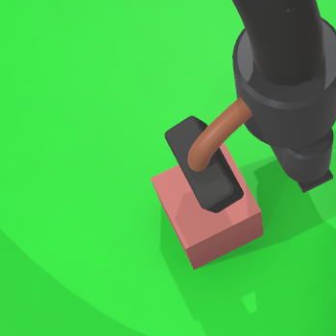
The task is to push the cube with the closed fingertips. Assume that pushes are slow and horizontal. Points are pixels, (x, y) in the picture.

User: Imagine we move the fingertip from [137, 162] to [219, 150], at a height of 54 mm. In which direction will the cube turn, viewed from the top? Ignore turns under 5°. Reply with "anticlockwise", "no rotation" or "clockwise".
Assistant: clockwise
